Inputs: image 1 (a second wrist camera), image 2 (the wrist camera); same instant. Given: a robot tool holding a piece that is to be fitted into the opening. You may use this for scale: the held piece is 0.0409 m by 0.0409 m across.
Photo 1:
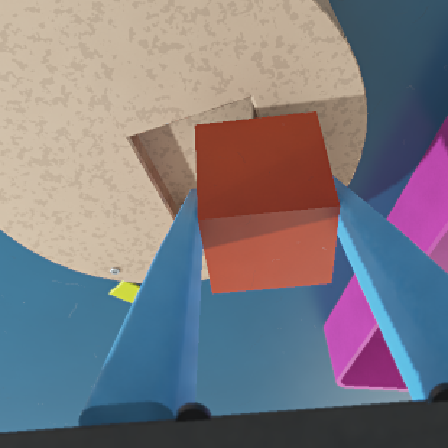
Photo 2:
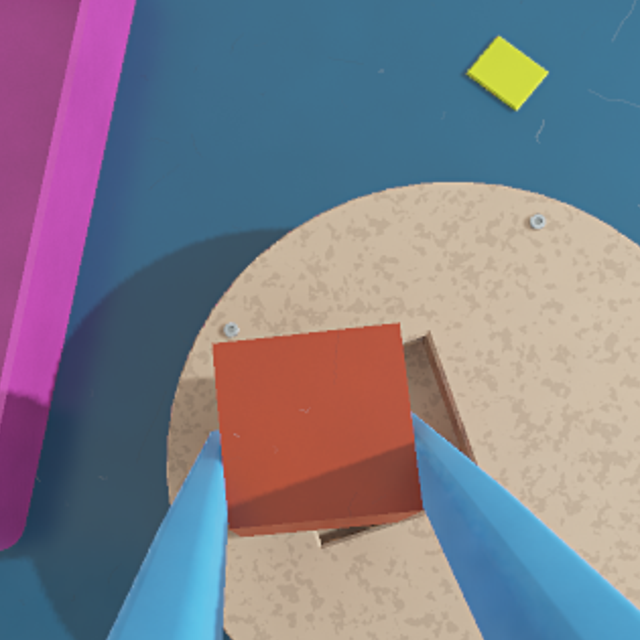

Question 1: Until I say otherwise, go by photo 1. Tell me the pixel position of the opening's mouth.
[210, 165]
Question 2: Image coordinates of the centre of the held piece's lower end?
[257, 161]
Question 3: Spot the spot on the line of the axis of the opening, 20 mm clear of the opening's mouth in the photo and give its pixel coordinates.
[213, 202]
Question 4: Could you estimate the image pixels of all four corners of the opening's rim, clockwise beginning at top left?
[129, 138], [251, 98], [283, 190], [176, 220]
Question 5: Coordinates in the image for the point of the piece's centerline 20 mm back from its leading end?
[263, 202]
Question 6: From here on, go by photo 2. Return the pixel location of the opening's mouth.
[374, 439]
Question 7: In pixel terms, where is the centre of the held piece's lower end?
[310, 453]
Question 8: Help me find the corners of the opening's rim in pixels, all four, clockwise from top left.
[268, 388], [427, 334], [483, 492], [321, 545]
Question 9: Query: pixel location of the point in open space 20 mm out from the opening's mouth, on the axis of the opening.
[381, 433]
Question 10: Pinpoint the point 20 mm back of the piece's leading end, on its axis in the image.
[312, 441]
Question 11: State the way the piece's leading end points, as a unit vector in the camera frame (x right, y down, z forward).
[0.08, 0.13, 0.99]
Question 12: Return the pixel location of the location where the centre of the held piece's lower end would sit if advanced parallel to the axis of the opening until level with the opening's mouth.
[310, 454]
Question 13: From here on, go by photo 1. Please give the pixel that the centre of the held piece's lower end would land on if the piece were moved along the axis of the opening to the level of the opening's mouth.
[256, 155]
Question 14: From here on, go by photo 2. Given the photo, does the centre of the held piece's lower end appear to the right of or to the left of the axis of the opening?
Left
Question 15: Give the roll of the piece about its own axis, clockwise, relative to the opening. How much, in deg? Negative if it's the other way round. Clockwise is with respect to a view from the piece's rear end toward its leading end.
13
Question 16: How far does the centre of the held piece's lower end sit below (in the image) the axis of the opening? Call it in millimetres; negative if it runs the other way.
3.8
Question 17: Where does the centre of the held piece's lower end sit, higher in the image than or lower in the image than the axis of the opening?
Lower
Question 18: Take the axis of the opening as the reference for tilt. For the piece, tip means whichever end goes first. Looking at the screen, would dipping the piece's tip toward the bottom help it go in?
No
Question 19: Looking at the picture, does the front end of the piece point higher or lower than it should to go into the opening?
lower
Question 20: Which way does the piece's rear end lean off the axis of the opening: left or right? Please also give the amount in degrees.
1° right
